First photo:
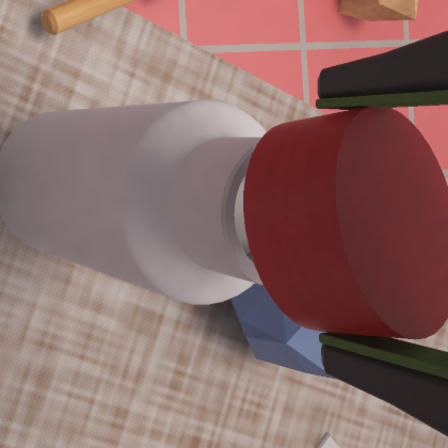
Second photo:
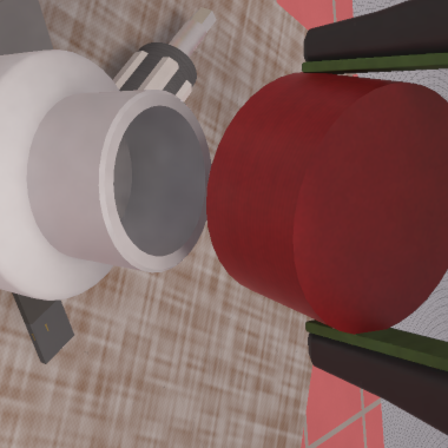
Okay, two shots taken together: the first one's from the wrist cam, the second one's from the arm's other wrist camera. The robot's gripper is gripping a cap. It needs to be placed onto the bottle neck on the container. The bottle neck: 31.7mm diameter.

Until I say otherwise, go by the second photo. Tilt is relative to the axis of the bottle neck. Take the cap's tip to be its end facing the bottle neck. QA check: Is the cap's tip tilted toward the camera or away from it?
The tip is tilted 12° away from the camera.

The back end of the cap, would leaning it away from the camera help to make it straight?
Yes

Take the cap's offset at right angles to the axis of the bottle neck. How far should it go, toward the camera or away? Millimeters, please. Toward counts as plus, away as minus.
+11.5 mm

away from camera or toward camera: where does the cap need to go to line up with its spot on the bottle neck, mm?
toward camera, 11.5 mm

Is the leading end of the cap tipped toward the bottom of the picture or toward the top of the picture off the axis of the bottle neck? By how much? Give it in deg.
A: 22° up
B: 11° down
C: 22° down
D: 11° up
D

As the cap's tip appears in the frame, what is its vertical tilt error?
Tip tilted up
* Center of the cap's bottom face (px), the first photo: [307, 223]
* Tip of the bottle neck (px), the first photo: [284, 212]
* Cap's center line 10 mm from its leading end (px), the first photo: [367, 220]
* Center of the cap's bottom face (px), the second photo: [292, 184]
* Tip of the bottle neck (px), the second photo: [162, 180]
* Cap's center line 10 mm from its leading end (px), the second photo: [352, 200]
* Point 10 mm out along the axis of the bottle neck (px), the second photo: [216, 184]
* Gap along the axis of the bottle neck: 16.1 mm
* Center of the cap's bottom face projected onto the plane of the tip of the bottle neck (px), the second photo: [200, 178]
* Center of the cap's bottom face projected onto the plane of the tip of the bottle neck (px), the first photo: [240, 213]
